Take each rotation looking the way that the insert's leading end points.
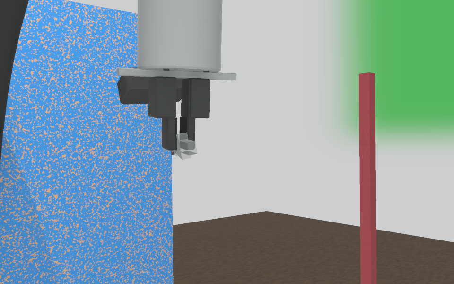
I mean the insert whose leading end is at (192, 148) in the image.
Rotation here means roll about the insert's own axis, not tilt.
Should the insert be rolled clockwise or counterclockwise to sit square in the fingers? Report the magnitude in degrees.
10° counterclockwise
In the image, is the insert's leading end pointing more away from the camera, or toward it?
toward
